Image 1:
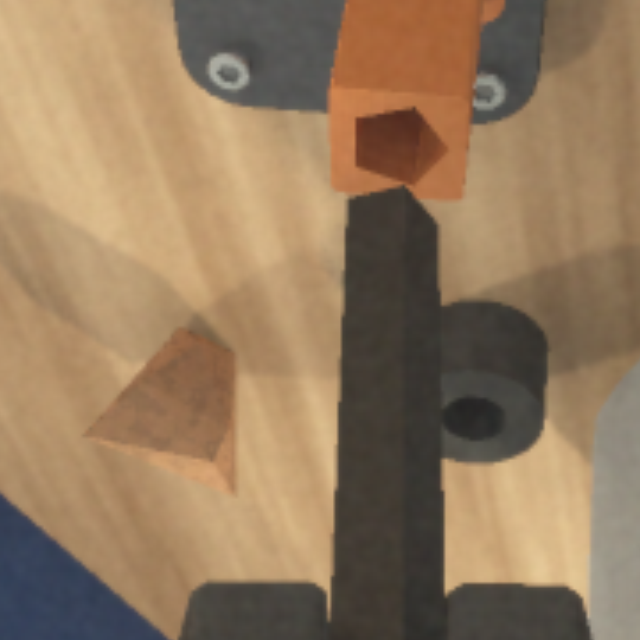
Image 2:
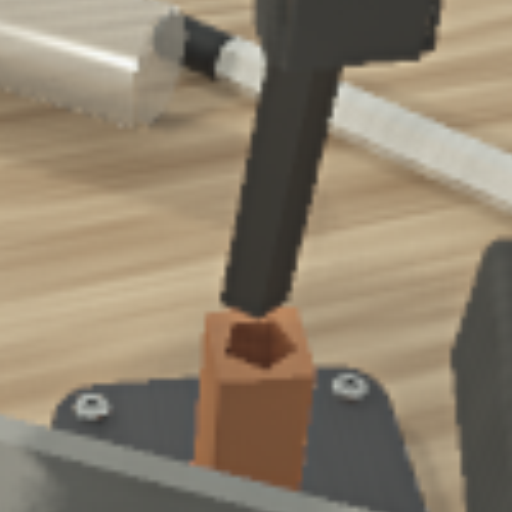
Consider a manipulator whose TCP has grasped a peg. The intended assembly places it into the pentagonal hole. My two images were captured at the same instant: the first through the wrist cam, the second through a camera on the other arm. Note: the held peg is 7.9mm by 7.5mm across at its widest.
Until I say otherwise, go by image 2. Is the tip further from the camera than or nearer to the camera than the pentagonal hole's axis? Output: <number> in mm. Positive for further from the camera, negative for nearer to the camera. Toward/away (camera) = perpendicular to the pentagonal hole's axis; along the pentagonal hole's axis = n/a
0
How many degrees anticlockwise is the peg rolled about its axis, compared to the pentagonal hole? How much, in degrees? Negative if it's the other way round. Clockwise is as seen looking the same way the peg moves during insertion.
0
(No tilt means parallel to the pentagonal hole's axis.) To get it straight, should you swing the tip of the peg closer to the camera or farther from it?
closer
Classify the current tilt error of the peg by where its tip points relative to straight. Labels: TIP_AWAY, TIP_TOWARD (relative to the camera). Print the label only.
TIP_AWAY
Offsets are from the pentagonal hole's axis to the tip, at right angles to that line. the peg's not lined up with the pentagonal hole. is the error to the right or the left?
to the left
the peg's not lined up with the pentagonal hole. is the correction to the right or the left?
to the right
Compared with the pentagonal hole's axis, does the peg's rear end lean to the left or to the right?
right
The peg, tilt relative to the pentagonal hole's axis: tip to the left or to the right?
left
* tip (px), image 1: (388, 223)
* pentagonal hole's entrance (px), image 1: (397, 146)
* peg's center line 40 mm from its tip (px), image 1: (382, 614)
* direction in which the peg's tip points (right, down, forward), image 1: [-0.01, -0.77, 0.64]
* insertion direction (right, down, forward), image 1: [0.08, -0.80, 0.59]
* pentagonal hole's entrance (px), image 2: (259, 343)
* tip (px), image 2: (252, 293)
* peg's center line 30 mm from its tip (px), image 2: (295, 87)
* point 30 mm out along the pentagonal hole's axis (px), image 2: (281, 133)
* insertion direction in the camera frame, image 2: [-0.06, 0.78, 0.63]
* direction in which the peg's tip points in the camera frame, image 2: [-0.13, 0.72, 0.68]
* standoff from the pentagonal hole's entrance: 8 mm
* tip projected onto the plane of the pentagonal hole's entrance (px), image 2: (247, 344)
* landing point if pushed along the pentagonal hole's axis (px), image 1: (397, 159)
